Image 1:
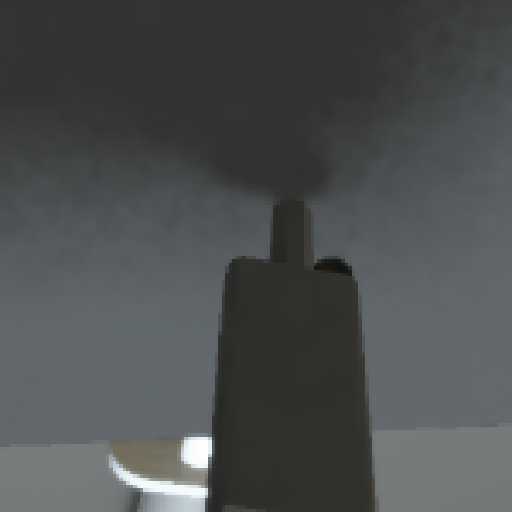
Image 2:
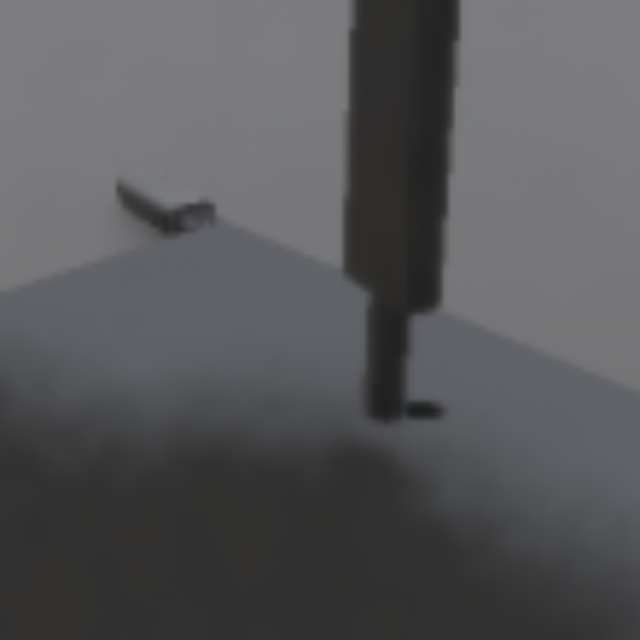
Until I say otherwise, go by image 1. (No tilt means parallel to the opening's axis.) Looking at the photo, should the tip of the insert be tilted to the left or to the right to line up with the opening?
To the left.
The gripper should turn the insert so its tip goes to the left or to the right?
So the tip goes to the left.
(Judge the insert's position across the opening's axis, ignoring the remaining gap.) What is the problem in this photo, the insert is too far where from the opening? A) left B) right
A
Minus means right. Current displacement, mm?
2.9 mm
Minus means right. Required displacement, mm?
-2.9 mm
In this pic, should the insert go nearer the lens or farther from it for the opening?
Farther
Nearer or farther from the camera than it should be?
nearer
